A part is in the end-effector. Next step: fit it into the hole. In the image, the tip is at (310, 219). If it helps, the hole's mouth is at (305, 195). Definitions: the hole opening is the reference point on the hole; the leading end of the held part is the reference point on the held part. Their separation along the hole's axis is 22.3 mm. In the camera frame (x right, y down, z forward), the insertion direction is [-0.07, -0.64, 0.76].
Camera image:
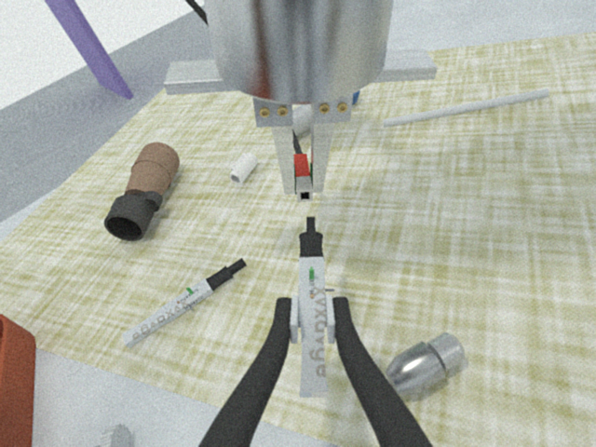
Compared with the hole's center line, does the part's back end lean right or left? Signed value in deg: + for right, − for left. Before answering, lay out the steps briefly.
Tip at (310, 219)
50 mm back along its center line: (312, 302)
If it were straight, that would be at (322, 299)
The difference has a component of 10.5 px left
At about 2.45 px/mm, that's 10.5 / 2.45 = 4.3 mm
Its back end leans asin(4.3 / 50) = 5° that way, so its tip points right
Final answer: -5

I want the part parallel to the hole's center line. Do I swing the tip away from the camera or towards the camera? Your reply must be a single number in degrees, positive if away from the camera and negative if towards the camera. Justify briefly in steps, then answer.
Tip at (310, 219)
50 mm back along its center line: (312, 302)
If it were straight, that would be at (322, 299)
The difference has a component of 2.7 px away from the camera
At about 1.52 px/mm, that's 2.7 / 1.52 = 1.8 mm
Its back end leans asin(1.8 / 50) = 2° that way, so its tip points towards the camera
Final answer: 2

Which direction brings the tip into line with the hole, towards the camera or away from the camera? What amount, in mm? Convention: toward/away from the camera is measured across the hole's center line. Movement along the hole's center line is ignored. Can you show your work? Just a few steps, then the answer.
Tip at (310, 219), hole at (305, 195)
Gap along the axis ≈ 22.3 mm
Pushed straight in, it lands at (307, 193)
Its miss has a component of 1.7 px towards the camera
Scale that way ≈ 1.45 px/mm
Offset = 1.7 / 1.45 = 1.2 mm
Final answer: away, 1.2 mm
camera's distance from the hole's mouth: 20.9 cm
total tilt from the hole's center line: 5°
